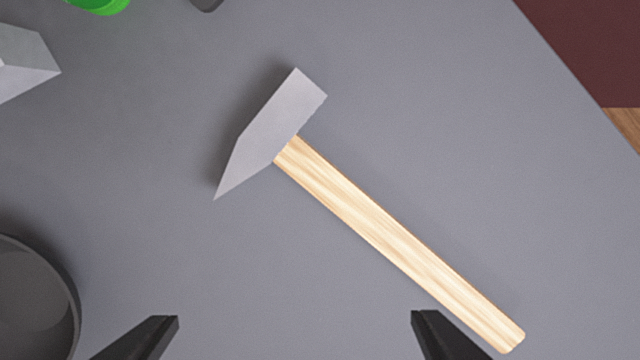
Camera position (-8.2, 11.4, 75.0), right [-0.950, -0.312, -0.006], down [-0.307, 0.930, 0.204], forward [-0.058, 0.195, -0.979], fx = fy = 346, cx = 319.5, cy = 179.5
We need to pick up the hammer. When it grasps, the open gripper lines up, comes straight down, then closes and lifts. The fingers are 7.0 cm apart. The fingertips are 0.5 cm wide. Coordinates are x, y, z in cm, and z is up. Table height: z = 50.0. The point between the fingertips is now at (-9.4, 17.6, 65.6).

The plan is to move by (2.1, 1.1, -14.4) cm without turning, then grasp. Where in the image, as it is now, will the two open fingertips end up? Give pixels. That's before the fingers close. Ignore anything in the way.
(228, 204) and (326, 201)

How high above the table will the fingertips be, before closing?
1.2 cm

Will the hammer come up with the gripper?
No.
